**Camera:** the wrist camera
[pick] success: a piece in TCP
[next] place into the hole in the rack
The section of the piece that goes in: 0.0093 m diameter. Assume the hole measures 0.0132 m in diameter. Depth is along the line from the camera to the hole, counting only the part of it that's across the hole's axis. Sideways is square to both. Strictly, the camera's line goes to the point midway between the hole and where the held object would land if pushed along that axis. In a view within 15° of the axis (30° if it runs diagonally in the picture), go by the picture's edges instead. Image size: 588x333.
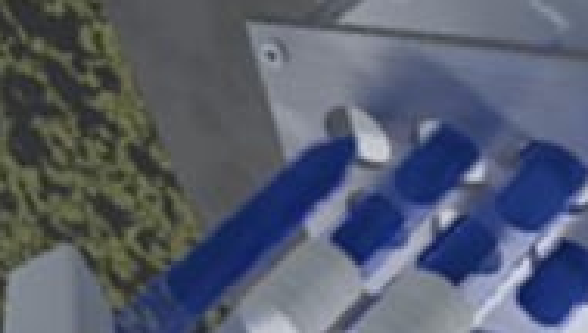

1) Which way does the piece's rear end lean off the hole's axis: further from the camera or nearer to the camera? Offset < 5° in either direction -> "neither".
neither
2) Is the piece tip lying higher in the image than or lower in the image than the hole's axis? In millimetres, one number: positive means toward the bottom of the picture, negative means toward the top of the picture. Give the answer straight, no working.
0.0
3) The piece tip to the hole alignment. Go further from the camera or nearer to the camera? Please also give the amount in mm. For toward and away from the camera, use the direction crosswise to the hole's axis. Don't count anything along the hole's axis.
Further, 0.1 mm
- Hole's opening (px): (355, 138)
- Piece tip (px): (354, 138)
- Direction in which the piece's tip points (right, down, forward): [0.72, -0.50, 0.49]
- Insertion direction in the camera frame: [0.72, -0.50, 0.47]
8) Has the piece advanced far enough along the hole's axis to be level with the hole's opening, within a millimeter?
Yes
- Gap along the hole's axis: 0.2 mm
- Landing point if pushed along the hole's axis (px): (355, 137)
